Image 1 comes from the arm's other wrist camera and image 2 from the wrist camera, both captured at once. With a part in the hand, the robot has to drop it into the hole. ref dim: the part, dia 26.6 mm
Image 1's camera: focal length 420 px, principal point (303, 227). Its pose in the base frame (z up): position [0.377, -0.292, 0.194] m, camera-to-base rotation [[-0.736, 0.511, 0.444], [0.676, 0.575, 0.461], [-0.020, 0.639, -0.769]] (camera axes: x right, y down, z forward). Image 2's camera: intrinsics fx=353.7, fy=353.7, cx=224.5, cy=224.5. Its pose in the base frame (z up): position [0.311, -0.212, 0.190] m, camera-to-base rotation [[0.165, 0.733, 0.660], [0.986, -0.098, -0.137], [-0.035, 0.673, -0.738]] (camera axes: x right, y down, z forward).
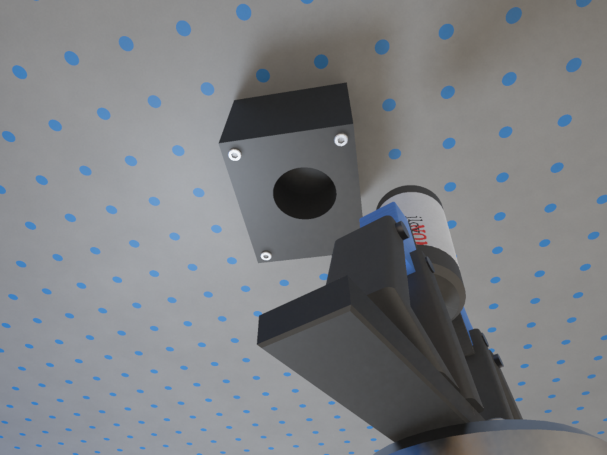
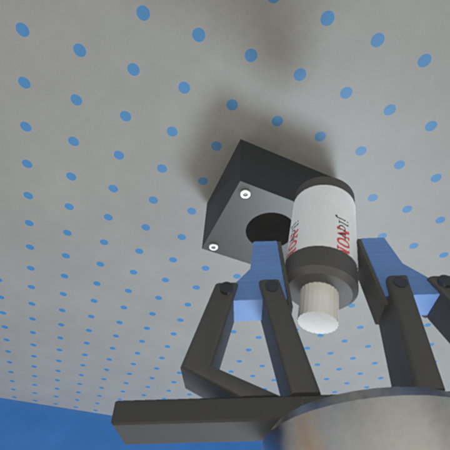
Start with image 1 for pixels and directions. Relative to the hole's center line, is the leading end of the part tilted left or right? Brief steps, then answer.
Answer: Leading end at (408, 212)
10 mm back along its center line: (410, 225)
If it were straight, that would be at (413, 228)
The difference has a component of 2.8 px left
At about 2.65 px/mm, that's 2.8 / 2.65 = 1.1 mm
Its back end leans asin(1.1 / 10) = 6° that way, so its leading end points right
So: right
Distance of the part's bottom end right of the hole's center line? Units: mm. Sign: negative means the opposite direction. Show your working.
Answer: Leading end at (408, 212), hole at (304, 194)
Gap along the axis ≈ 15.6 mm
Pushed straight in, it lands at (402, 190)
Its miss has a component of 97.5 px right
Scale that way ≈ 2.31 px/mm
Offset = 97.5 / 2.31 = 42.2 mm
So: 42.2
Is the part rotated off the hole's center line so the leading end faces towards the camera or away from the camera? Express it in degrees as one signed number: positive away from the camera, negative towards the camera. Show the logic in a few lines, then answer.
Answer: If it were straight, the part would be seen about 39° from end-on
It's seen about 29° from end-on
Its back end leans 39 - 29 = 10° towards the camera, so its leading end points away from the camera
So: 10
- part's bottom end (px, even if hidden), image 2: (324, 197)
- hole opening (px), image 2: (270, 231)
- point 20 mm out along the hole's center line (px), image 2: (272, 257)
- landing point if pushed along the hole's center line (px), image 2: (318, 178)
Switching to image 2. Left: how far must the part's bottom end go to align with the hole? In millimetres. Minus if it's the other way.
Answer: 29.5
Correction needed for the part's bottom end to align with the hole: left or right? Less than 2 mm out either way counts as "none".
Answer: left
